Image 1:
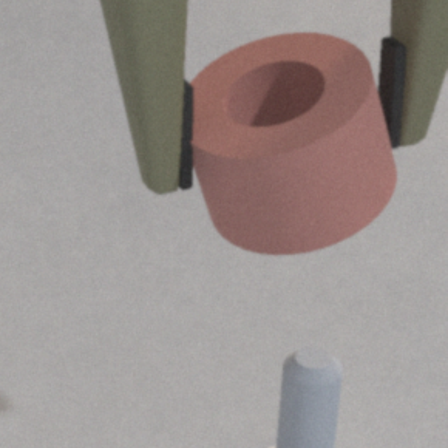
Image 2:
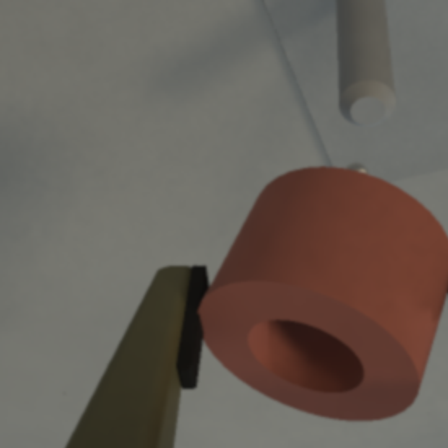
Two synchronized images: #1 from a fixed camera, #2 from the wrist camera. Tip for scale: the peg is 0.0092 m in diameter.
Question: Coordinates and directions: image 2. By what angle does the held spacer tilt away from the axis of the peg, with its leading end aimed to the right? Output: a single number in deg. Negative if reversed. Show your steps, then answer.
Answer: Leading end at x=351, y=244
10 mm back along its center line: x=327, y=302
If it were straight, that would be at x=353, y=305
The difference has a component of 25.8 px to the left
At about 8.03 px/mm, that's 25.8 / 8.03 = 3.2 mm
Its rear end leans asin(3.2 / 10) = 19° that way, so its leading end points to the right
=> 19
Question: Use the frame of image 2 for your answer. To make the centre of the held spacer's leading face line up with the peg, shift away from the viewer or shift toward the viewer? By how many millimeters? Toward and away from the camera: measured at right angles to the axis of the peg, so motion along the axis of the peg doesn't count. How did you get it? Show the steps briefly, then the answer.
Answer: Image 2: leading end at x=351, y=244, peg at x=367, y=111
Image 1: leading end at x=302, y=191, peg at x=313, y=357
Let g be the gap along the axis, d the offset away from image 2's camera, and s the offset to the right in image 2
s ≈ -3.4 mm
In image 2 it looks 17.0 mm out along the axis: 0.63 g + 0.78 d + 0.02 s = 17.0
In image 1 it looks 24.0 mm out along the axis: 0.81 g - 0.48 d + 0.33 s = 24.0
Solving: g = 29.7 mm, d = -2.1 mm
=> away, 2.1 mm
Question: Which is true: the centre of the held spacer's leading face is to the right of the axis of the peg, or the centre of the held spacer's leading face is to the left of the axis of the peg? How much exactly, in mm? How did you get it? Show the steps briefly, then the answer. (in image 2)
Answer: Leading end at x=351, y=244, peg at x=367, y=111
Gap along the axis ≈ 29.8 mm
Pushed straight on, it lands at x=345, y=102
Its miss has a component of 21.4 px to the left
Scale that way ≈ 6.34 px/mm
Offset = 21.4 / 6.34 = 3.4 mm
=> left, 3.4 mm
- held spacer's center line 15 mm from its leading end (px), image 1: x=279, y=112
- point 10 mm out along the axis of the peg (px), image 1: x=318, y=304
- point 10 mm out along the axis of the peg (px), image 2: x=370, y=153
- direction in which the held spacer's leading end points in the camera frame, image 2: [0.32, -0.76, 0.57]
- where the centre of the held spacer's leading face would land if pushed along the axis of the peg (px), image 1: x=287, y=356
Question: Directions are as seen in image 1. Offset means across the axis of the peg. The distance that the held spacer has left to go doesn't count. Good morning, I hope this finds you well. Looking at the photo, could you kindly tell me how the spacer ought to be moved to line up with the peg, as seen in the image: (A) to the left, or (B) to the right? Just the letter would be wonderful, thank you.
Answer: B
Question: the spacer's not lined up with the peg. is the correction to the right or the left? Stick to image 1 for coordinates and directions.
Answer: to the right
